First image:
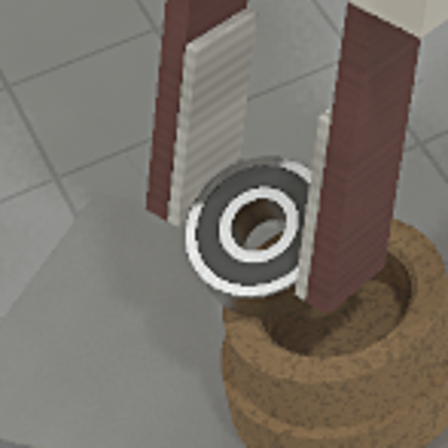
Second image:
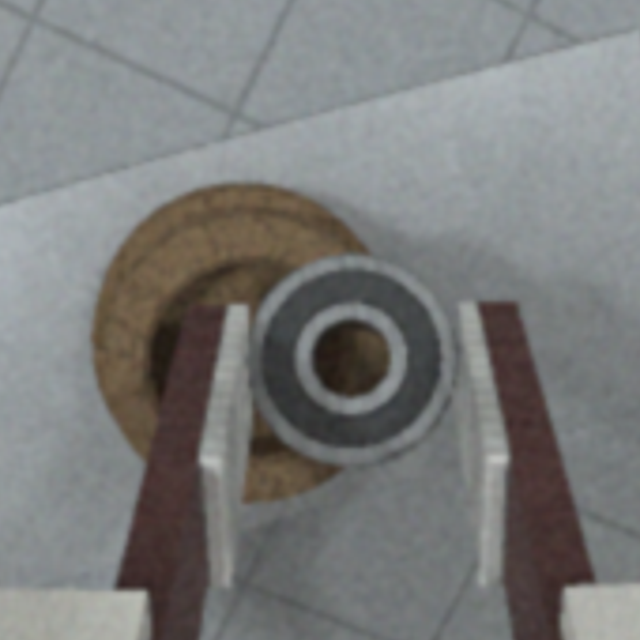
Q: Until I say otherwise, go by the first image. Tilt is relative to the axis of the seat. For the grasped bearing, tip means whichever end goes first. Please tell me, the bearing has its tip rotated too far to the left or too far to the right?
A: Too far to the right.
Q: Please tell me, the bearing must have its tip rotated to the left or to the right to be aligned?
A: To the left.
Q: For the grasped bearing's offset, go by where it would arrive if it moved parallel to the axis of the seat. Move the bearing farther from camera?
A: No
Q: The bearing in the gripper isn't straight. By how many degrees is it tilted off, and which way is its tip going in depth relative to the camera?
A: 22°, tip away from the camera
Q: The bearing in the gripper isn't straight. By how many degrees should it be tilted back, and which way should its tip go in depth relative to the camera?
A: 22°, tip toward the camera
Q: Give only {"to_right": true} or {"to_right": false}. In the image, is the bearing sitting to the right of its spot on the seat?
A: {"to_right": false}
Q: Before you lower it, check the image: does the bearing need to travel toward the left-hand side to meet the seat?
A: No
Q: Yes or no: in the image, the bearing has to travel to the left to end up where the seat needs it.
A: No
